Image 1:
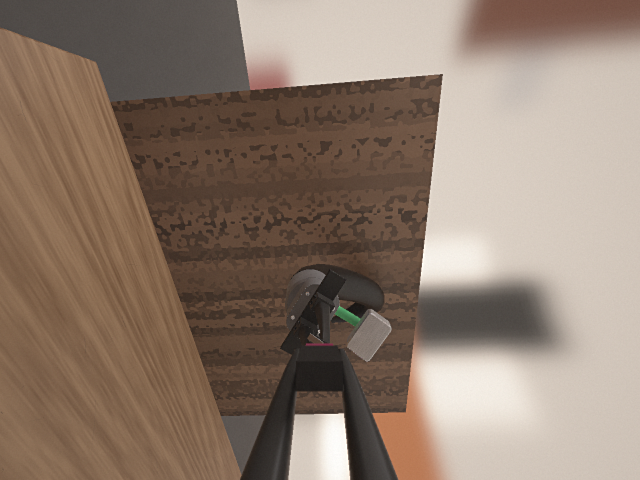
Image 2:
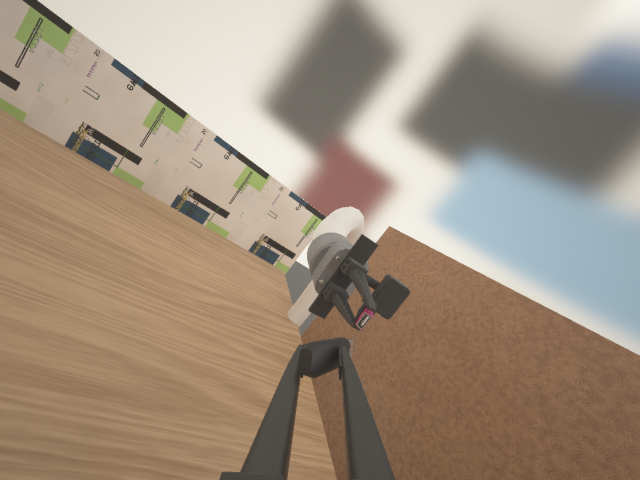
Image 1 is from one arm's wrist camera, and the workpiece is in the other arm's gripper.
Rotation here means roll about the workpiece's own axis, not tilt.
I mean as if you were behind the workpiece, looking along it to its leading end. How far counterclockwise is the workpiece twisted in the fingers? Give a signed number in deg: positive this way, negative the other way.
-7
